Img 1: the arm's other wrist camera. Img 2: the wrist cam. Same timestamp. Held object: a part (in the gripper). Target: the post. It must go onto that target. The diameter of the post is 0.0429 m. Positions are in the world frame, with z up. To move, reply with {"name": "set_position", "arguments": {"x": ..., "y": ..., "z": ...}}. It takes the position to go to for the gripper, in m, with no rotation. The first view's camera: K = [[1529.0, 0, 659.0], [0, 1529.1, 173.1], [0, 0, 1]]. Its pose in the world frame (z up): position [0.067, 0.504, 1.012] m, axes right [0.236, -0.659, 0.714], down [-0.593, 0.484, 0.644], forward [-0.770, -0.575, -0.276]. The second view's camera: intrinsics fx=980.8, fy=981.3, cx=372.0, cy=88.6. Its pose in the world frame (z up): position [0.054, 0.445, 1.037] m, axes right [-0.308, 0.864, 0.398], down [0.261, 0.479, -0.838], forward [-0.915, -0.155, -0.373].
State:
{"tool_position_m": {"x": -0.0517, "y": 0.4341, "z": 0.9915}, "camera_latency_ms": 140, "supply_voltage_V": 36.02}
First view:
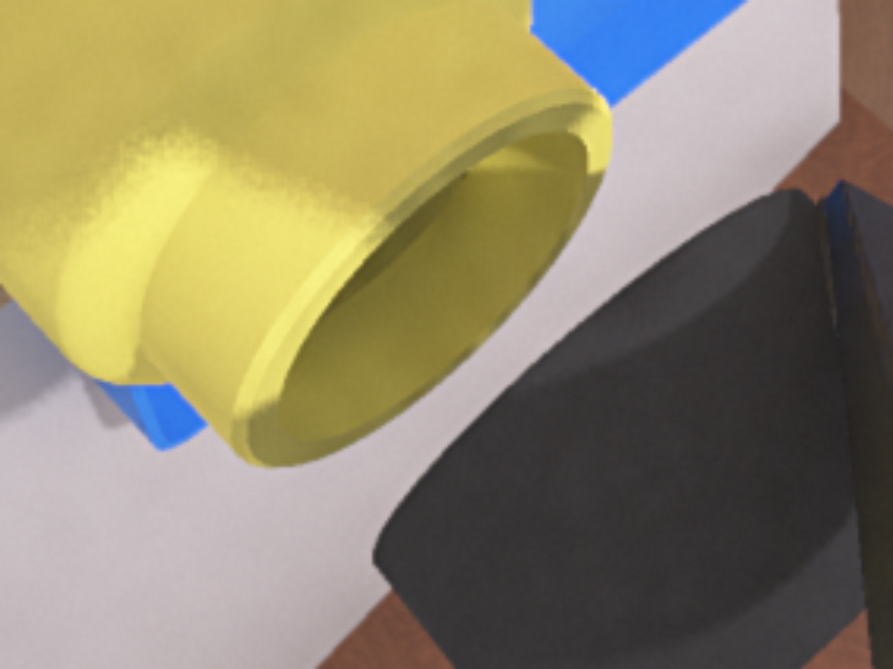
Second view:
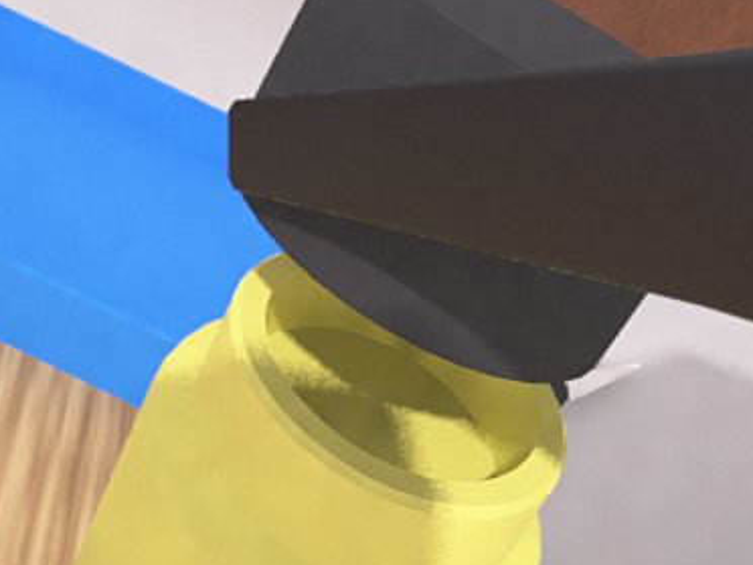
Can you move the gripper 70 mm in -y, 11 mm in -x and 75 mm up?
{"name": "set_position", "arguments": {"x": -0.0627, "y": 0.3641, "z": 1.0665}}

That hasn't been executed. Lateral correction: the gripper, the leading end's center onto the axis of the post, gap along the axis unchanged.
{"name": "set_position", "arguments": {"x": -0.0495, "y": 0.4396, "z": 0.9915}}
